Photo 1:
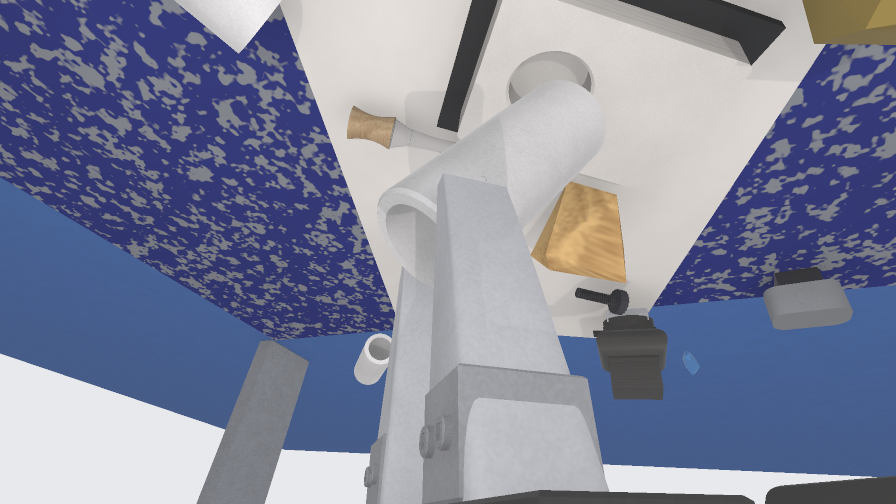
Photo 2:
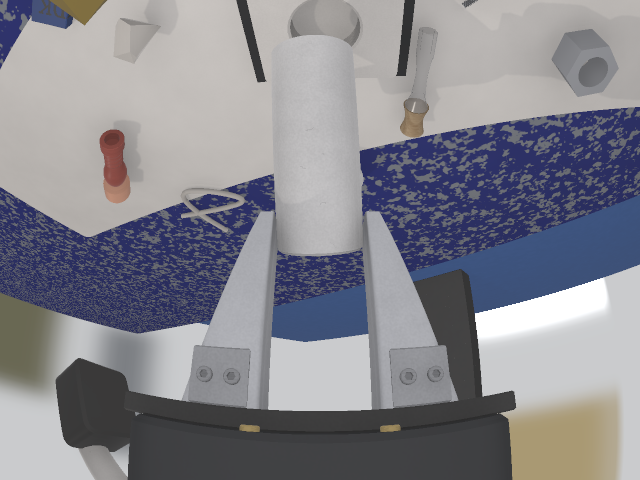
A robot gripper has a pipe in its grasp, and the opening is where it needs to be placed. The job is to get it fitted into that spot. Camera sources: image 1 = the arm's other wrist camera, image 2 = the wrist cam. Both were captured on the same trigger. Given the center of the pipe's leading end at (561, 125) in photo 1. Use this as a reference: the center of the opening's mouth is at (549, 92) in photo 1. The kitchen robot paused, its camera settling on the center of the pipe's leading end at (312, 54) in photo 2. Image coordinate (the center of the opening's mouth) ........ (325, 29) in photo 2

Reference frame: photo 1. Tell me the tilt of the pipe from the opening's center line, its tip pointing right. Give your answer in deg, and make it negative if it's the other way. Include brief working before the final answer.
Tip at (561, 125)
50 mm back along its center line: (483, 191)
If it were straight, that would be at (567, 232)
The difference has a component of 81.2 px left
At about 3.36 px/mm, that's 81.2 / 3.36 = 24.2 mm
Its rear end leans asin(24.2 / 50) = 29° that way, so its tip points right
Answer: +29

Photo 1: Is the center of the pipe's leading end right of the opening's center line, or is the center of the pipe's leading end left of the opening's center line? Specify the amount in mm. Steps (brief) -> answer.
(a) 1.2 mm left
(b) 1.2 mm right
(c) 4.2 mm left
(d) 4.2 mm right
Tip at (561, 125), opening at (549, 92)
Gap along the axis ≈ 27.3 mm
Pushed straight in, it lands at (559, 82)
Its miss has a component of 10.7 px right
Scale that way ≈ 2.54 px/mm
Offset = 10.7 / 2.54 = 4.2 mm
Answer: d

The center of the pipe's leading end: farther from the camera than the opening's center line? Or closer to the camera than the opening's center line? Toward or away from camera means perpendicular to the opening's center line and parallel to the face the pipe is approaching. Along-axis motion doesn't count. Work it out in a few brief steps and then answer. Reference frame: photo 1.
Photo 1: tip at (561, 125), opening at (549, 92)
Photo 2: tip at (312, 54), opening at (325, 29)
Let g be the gap along the axis, d the offset away from photo 1's camera, and s the offset to the right in photo 1
s ≈ 4.2 mm
In photo 1 it looks 12.0 mm out along the axis: 0.57 g + 0.82 d - 0.02 s = 12.0
In photo 2 it looks 10.4 mm out along the axis: 0.44 g - 0.44 d - 0.78 s = 10.4
Solving: g = 27.0 mm, d = -4.1 mm
Answer: closer

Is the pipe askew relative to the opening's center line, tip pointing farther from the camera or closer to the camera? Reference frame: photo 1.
farther
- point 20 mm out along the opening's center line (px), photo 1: (550, 123)
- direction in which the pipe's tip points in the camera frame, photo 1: [0.62, -0.56, 0.55]
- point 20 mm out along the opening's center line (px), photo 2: (325, 48)
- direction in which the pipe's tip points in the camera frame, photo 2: [-0.04, -0.99, -0.12]
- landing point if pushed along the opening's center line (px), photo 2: (313, 27)

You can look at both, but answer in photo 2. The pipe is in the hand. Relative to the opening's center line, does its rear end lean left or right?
right

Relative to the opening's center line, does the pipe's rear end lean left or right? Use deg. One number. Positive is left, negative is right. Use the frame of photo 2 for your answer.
-3

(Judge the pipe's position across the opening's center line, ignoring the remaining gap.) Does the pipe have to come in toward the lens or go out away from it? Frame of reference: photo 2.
out

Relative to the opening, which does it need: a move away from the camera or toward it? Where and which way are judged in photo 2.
away
